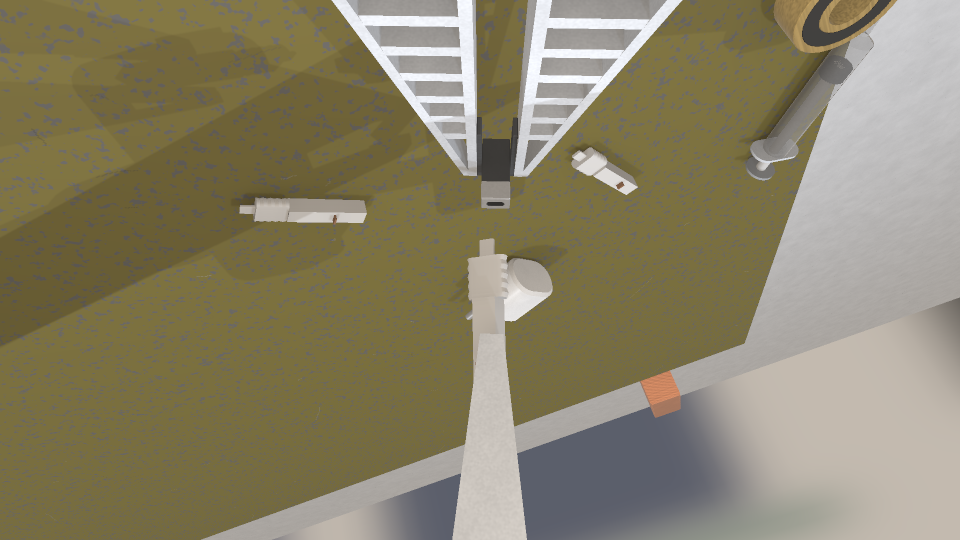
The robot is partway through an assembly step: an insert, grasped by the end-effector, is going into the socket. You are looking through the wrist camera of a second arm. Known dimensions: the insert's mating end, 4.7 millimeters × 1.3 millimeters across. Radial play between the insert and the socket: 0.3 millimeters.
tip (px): (486, 239)
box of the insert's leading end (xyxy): [479, 238, 494, 241]
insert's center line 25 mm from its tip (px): (488, 322)
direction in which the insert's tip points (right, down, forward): [-0.02, -0.97, 0.24]
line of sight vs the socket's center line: 56°
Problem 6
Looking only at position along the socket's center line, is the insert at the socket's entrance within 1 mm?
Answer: no
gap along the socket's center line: 0.0146 m
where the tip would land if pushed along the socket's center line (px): (487, 199)
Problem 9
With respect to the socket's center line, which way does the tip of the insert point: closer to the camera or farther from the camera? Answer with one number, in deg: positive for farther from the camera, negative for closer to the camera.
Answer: -14
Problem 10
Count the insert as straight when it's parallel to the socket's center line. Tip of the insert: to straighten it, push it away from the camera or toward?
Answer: Away
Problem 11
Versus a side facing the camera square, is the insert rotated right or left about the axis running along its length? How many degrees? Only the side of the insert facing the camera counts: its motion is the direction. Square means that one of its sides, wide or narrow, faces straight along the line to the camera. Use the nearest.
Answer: Hard to tell from this view: probably between 33° left and 5° left. A closer look or another angle would help.
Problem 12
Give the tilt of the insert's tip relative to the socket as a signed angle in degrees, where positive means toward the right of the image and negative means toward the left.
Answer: -2°
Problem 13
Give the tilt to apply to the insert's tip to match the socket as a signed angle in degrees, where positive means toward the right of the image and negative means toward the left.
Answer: +2°
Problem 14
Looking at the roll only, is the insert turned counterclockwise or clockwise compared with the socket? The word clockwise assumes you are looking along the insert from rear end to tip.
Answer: counterclockwise
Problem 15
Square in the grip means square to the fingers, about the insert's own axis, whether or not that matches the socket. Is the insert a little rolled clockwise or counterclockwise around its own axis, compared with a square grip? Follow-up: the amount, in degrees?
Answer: Hard to tell from this view: somewhere between 3° counterclockwise and 32° counterclockwise. I'd look again from closer, or from another side.
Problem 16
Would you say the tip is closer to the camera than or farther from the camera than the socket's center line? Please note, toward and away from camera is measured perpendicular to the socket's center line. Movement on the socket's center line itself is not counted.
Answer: closer
